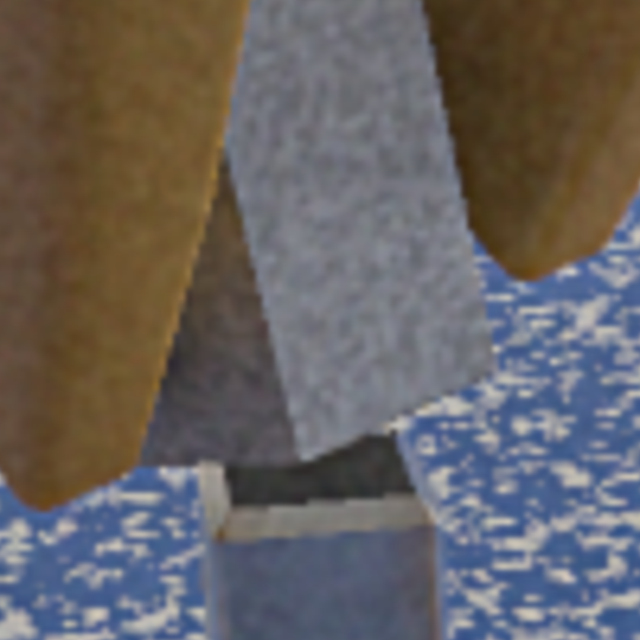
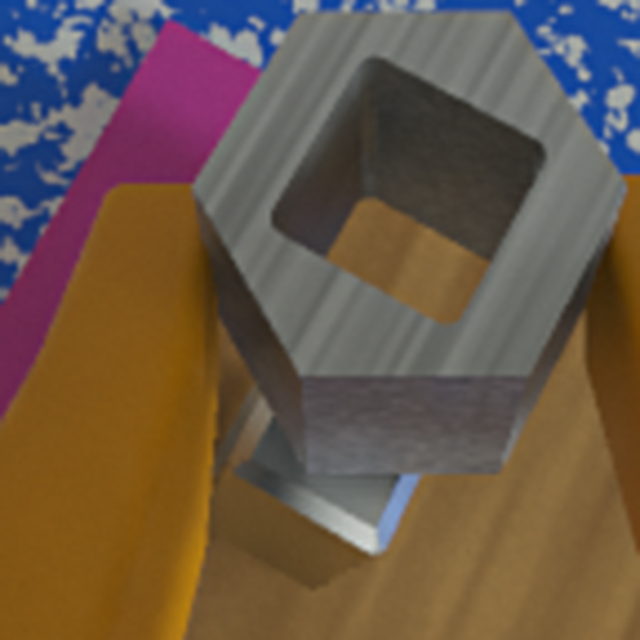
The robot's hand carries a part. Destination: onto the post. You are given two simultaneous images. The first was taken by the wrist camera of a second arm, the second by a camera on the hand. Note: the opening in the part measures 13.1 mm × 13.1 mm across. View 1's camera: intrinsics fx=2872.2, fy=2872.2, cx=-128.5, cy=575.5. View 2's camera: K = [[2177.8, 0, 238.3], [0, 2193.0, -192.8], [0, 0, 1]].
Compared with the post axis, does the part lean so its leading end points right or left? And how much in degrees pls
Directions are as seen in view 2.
Right, 9 degrees
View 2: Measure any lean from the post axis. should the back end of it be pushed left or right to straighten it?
right
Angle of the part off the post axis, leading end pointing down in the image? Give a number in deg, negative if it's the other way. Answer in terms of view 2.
+4
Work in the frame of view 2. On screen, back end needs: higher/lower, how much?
Lower, 4°
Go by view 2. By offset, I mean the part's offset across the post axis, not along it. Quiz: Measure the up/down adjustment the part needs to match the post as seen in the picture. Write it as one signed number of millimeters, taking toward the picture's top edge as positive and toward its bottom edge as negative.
-8 mm
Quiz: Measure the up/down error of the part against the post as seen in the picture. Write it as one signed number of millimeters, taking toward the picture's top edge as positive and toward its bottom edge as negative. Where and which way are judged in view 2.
+8 mm
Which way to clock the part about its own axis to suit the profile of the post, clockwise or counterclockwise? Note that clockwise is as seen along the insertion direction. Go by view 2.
Counterclockwise
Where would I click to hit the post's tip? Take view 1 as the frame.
(314, 469)
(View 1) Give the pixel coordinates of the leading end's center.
(288, 379)
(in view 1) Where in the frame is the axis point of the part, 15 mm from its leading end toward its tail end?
(230, 139)
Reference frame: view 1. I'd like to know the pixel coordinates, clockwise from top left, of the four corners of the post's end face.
(212, 444), (396, 428), (423, 495), (227, 512)
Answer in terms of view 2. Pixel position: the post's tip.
(344, 429)
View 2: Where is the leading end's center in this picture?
(398, 311)
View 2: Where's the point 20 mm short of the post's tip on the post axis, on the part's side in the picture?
(396, 379)
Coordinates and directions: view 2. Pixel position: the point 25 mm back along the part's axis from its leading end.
(407, 201)
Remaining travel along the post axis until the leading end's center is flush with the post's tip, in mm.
2 mm
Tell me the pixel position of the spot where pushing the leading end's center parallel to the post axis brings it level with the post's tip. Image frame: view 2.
(392, 318)
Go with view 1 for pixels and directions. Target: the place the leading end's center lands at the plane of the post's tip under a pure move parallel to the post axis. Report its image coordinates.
(290, 416)
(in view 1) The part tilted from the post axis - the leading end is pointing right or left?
Right
